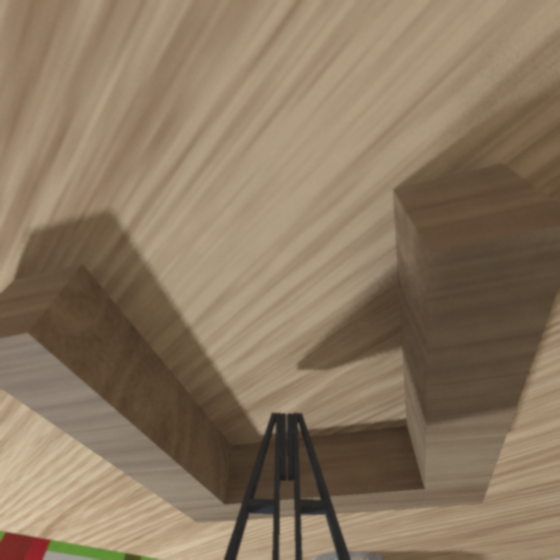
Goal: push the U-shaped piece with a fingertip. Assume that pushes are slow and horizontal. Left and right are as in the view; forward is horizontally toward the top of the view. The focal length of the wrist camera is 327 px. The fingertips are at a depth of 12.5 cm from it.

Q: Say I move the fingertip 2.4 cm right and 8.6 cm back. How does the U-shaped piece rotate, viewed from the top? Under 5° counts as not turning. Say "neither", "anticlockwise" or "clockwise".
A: neither
